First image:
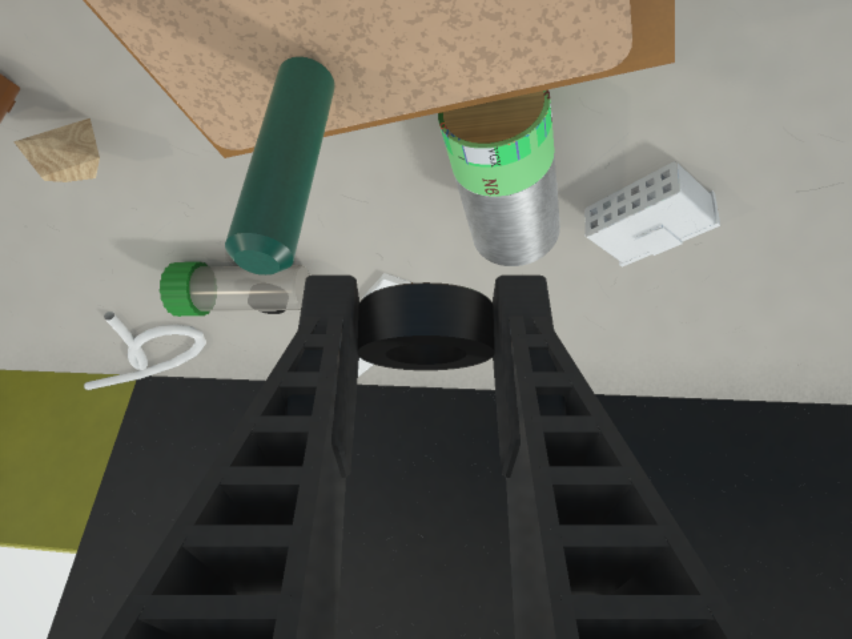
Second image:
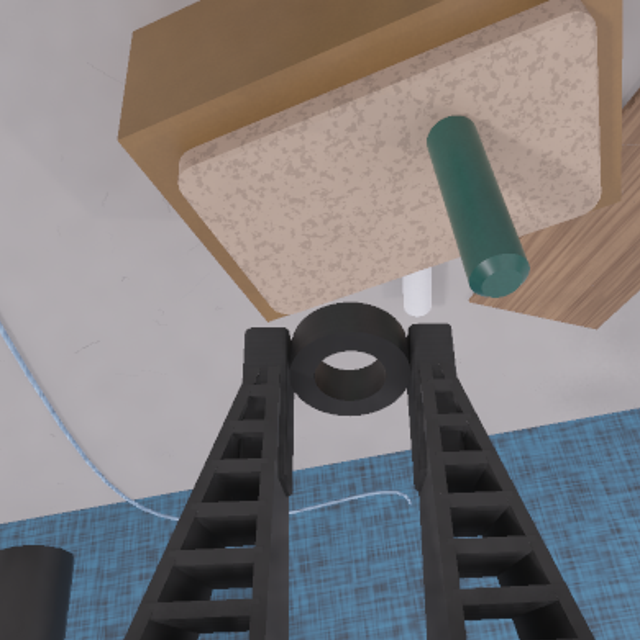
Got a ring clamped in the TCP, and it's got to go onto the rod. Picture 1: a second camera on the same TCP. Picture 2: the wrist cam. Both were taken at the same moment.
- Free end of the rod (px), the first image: (257, 263)
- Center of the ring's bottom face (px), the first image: (425, 306)
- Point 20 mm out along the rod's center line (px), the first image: (227, 372)
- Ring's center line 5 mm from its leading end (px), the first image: (425, 337)
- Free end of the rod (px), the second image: (501, 284)
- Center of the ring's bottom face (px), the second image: (349, 345)
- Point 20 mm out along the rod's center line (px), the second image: (532, 371)
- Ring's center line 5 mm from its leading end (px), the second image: (350, 365)
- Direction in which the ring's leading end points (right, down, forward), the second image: [-0.06, -0.73, 0.68]
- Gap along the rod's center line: 7.7 mm
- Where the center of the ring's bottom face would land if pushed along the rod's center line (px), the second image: (344, 312)
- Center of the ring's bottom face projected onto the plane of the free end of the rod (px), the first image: (430, 264)
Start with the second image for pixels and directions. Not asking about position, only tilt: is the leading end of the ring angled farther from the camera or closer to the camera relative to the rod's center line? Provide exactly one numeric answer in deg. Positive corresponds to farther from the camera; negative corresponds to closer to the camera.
10.7
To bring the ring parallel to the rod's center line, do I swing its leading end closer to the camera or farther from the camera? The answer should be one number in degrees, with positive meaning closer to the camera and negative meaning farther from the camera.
10.7
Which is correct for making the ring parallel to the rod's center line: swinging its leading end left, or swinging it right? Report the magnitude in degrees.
Left, 2.9°
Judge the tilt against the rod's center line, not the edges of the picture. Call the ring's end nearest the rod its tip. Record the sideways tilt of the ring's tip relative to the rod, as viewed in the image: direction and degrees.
Right, 2.9°
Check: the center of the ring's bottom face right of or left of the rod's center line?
Left
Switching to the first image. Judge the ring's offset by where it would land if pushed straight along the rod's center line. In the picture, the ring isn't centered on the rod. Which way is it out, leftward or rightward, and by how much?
Rightward, 27.7 mm
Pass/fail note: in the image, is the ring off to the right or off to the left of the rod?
Off to the right
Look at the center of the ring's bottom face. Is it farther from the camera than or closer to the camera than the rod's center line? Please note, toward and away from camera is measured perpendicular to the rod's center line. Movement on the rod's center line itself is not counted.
Closer
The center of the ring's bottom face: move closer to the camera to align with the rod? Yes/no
No
